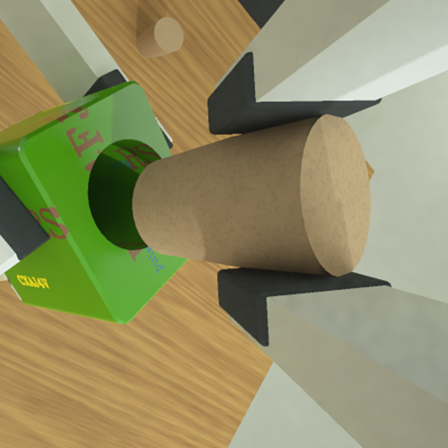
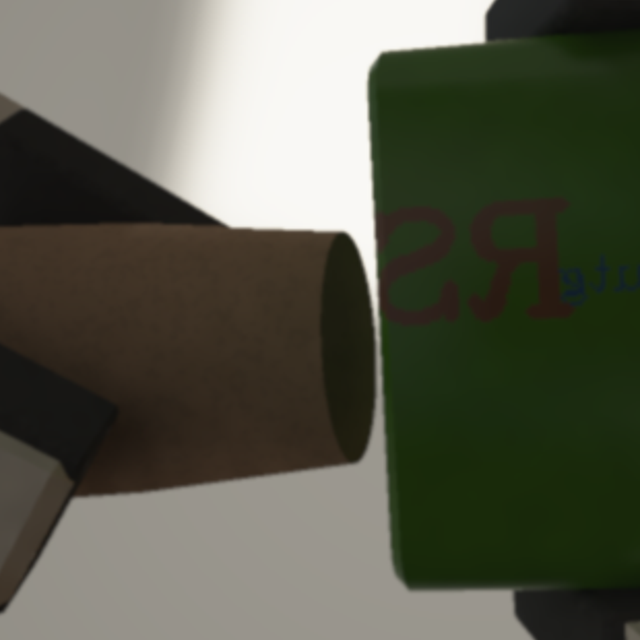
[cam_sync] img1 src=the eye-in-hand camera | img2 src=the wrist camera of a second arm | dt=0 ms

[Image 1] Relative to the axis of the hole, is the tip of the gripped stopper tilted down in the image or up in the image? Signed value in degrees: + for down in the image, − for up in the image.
1

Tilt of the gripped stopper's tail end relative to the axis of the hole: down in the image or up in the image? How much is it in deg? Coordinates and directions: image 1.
up, 1°

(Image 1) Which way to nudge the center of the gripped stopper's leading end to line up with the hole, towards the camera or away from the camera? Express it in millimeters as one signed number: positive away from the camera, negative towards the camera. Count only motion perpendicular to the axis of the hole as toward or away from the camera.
-3

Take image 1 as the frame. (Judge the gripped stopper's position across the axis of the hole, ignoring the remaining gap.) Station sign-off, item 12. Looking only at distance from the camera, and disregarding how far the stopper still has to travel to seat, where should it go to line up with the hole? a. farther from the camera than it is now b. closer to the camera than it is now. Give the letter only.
b

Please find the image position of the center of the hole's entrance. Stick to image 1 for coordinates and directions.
(134, 194)

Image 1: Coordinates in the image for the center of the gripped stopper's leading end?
(169, 206)

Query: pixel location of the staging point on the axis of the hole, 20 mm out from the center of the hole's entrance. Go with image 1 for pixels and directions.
(194, 189)

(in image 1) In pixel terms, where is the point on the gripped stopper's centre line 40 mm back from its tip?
(323, 196)

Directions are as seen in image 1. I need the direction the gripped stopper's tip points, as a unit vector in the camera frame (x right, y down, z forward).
[-0.75, 0.05, 0.66]

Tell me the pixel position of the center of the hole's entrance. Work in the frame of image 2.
(434, 335)

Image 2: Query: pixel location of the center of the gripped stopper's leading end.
(351, 346)

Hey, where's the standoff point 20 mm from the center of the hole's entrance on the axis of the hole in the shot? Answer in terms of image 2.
(230, 346)

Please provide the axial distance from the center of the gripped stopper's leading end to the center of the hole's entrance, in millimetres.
9 mm

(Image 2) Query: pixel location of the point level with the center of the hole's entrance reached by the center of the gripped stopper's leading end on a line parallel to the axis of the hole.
(442, 342)

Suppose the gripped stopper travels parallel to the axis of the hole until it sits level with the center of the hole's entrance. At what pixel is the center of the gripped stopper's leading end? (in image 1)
(143, 208)
